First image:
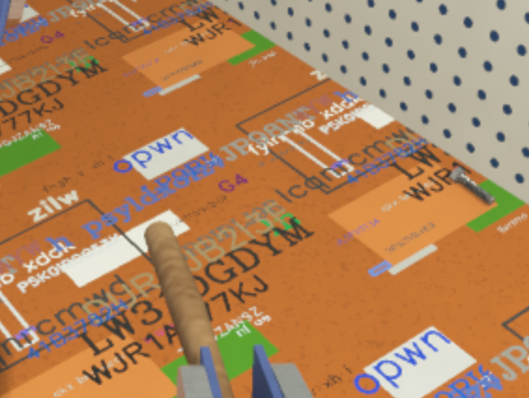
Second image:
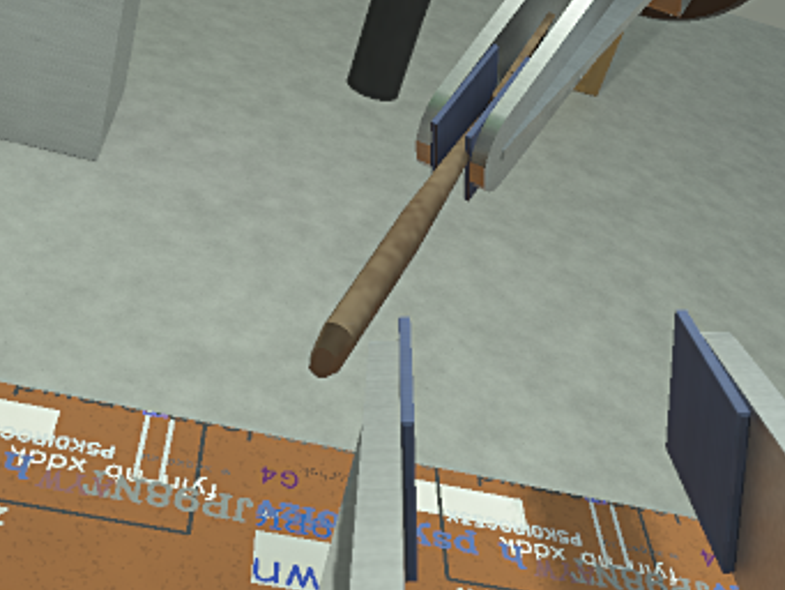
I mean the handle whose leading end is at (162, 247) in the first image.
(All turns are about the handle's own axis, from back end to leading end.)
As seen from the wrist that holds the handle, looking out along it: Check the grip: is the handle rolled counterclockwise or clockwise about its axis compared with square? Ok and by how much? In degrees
16° counterclockwise

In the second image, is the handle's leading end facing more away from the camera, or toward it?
toward

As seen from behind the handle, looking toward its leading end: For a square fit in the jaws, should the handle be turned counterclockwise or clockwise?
clockwise

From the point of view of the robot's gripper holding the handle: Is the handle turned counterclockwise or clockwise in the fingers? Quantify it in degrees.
16° counterclockwise
